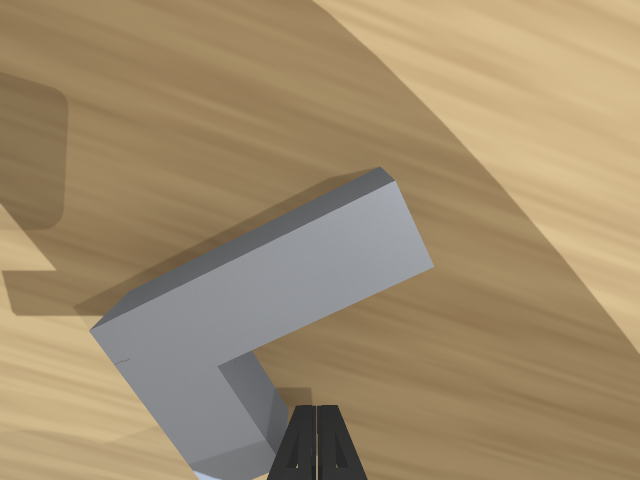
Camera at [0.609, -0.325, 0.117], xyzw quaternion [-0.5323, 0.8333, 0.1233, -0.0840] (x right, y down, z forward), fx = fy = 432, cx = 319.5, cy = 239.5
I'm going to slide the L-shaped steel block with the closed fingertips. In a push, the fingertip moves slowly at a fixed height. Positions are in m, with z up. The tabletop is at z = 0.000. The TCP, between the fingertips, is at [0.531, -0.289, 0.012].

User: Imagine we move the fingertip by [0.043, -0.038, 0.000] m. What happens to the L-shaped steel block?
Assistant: It slides, and turns counterclockwise by about 15° (seen from above).

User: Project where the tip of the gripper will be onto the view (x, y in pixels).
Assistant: [380, 237]

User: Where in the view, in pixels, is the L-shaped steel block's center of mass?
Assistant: [250, 320]

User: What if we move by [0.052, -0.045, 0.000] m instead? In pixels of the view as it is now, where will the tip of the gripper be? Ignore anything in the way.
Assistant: [394, 191]

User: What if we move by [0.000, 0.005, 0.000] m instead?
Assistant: [300, 423]
